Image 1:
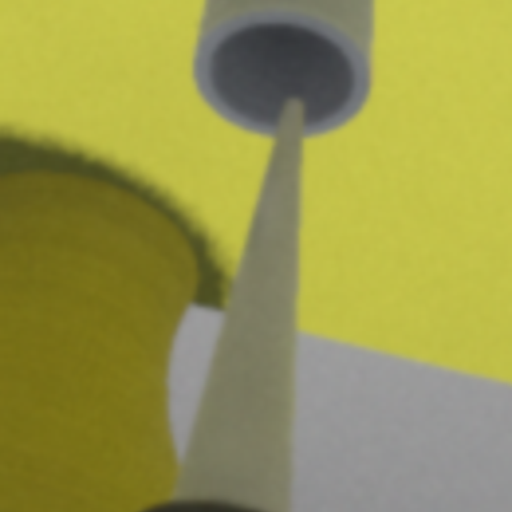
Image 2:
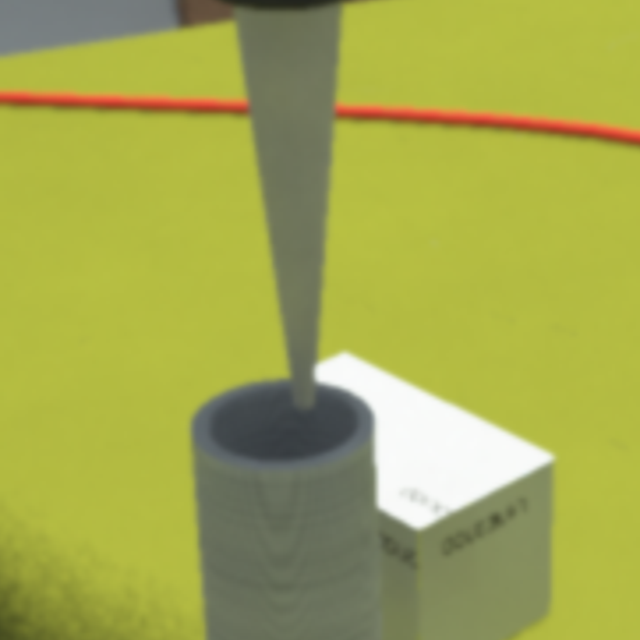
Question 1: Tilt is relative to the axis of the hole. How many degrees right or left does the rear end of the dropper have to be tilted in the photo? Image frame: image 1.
2° right.

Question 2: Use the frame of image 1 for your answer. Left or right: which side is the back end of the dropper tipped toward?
Left

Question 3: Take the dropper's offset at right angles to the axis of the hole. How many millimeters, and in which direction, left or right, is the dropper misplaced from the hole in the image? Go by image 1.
1.8 mm, right

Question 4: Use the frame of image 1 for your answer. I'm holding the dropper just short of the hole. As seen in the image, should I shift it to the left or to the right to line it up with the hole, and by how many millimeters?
To the left, 1.8 mm

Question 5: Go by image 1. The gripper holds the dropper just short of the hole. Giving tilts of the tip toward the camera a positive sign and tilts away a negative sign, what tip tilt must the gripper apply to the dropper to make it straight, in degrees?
-4°

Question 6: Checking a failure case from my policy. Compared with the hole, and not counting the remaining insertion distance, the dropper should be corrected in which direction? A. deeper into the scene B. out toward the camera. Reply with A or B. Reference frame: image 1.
B
